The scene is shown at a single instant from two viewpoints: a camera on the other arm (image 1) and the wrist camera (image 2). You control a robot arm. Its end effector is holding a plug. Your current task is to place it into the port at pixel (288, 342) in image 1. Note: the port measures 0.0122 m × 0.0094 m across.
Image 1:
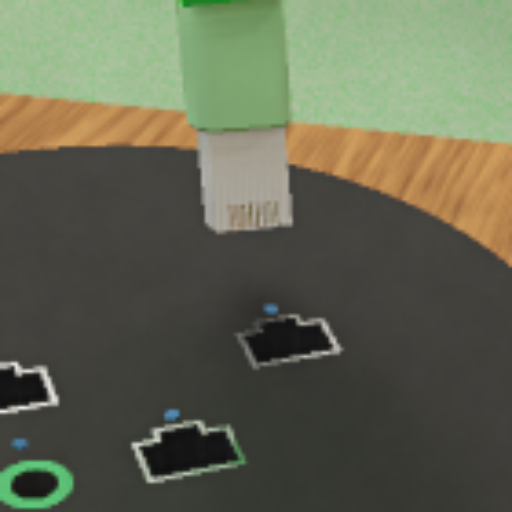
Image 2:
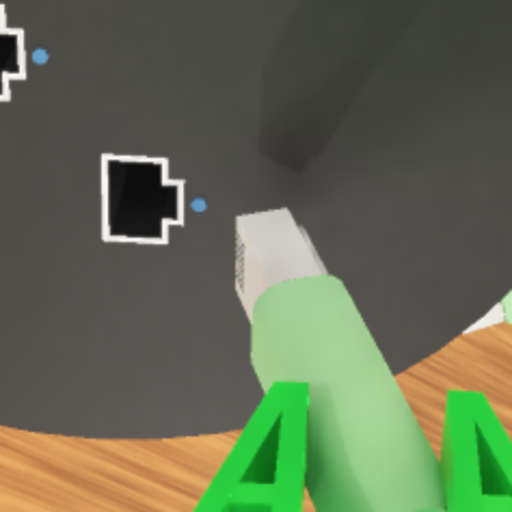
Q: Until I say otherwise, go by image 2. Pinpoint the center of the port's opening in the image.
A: x=134, y=199
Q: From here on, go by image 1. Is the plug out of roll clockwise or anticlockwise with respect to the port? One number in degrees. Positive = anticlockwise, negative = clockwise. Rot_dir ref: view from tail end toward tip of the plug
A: 1
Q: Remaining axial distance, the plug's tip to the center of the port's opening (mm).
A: 9.7 mm
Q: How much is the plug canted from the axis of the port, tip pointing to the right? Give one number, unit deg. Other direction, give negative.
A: 3
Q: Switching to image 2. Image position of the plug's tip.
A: x=260, y=247
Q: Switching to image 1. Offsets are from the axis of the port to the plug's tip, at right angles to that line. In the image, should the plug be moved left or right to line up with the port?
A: Right
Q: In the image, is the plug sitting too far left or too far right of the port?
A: Left
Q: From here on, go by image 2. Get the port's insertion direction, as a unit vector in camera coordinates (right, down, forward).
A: [0.02, -0.47, 0.88]
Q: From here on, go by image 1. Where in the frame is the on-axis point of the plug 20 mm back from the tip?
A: x=237, y=91
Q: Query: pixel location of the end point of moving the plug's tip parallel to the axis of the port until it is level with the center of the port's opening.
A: x=250, y=278
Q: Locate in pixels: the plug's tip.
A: x=249, y=225
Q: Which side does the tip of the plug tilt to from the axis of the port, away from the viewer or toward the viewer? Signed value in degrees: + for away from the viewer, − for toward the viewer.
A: -21
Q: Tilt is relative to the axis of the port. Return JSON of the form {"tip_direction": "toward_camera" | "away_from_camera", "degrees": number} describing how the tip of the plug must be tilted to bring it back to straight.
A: {"tip_direction": "away_from_camera", "degrees": 21}
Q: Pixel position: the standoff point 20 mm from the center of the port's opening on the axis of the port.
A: x=287, y=229
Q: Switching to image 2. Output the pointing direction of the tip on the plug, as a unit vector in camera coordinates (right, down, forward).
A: [-0.35, -0.51, 0.79]
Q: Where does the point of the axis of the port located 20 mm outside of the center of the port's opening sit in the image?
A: x=109, y=290
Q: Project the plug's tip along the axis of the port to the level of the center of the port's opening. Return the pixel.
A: x=266, y=205
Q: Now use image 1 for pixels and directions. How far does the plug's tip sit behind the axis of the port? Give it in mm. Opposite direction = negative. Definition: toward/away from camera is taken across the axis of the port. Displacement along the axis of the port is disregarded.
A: 16.7
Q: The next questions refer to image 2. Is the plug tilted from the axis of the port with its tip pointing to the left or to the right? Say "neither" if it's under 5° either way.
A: Left
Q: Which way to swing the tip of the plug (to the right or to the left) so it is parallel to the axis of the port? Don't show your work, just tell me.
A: Right
